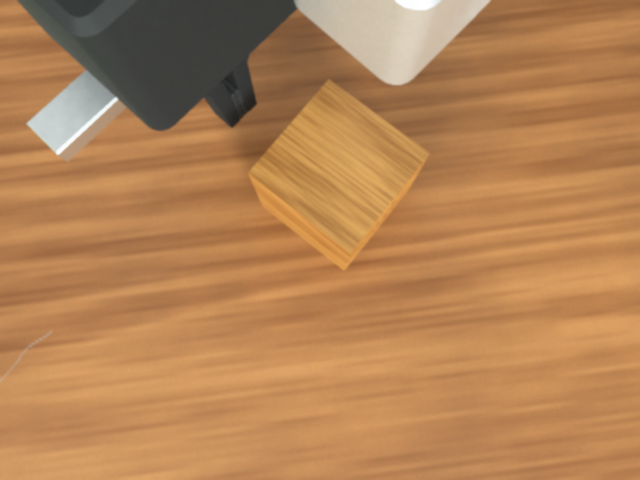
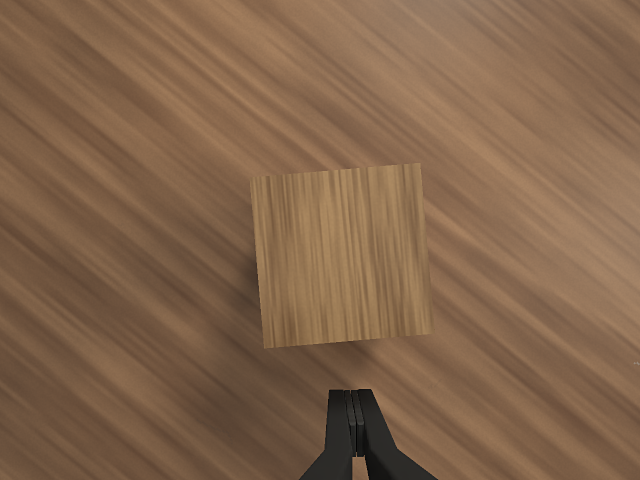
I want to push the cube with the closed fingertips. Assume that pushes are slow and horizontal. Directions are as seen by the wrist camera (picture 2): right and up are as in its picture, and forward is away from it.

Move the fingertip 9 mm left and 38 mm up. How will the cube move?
It slides, and turns clockwise by about 5° (seen from above).
